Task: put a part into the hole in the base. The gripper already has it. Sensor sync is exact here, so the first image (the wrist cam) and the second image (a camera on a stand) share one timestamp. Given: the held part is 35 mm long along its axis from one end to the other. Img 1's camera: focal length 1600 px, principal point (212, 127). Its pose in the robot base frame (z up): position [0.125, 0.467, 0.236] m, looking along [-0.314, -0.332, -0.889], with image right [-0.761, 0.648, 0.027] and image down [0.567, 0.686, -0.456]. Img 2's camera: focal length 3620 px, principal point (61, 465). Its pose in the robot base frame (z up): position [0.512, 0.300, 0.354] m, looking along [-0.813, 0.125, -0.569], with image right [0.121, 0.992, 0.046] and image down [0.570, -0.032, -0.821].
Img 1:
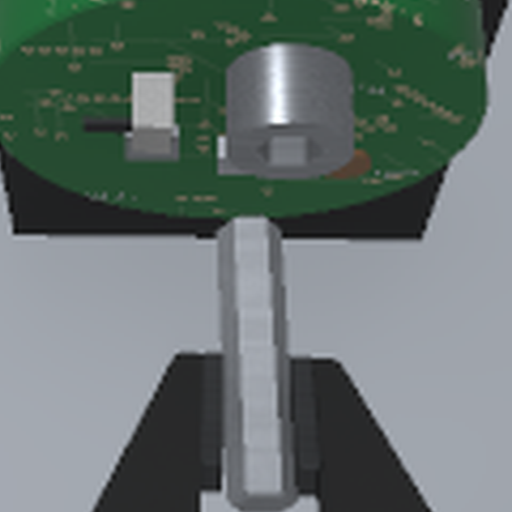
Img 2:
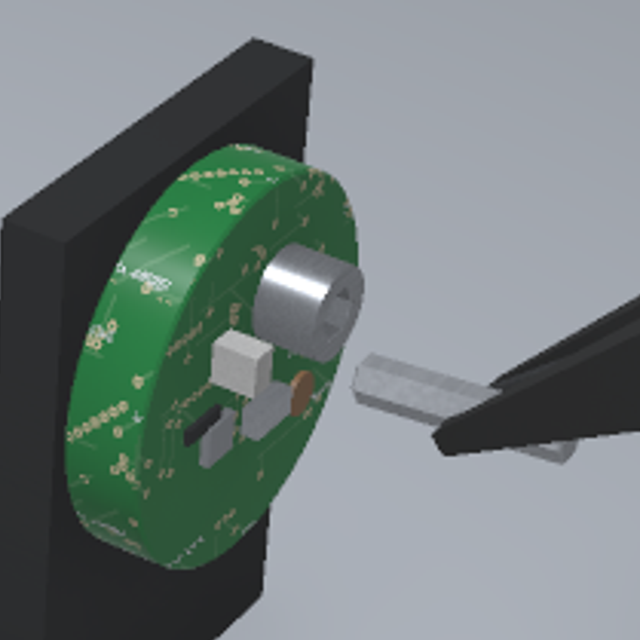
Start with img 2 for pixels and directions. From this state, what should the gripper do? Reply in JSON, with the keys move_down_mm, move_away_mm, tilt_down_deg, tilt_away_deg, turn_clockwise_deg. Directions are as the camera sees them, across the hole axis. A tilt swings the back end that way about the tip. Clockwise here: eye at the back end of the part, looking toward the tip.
{"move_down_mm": -7.6, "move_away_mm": 0.4, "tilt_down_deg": 4, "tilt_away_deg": 0, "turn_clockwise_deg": 0}
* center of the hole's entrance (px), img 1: (289, 152)
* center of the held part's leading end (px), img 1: (248, 227)
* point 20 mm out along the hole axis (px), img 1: (293, 308)
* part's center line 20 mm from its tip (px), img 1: (256, 382)
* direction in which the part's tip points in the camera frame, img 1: [-0.03, -0.86, 0.51]
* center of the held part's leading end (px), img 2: (361, 377)
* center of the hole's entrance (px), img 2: (338, 314)
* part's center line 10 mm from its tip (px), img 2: (421, 395)
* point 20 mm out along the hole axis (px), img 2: (454, 358)
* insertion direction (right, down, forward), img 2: [-0.83, -0.35, 0.43]
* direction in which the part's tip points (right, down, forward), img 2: [-0.85, -0.28, 0.44]
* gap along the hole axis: 7.4 mm
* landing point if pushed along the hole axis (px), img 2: (319, 360)
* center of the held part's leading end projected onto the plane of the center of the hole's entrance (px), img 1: (248, 172)
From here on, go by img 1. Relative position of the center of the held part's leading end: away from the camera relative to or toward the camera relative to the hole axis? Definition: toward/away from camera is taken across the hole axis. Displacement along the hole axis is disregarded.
away
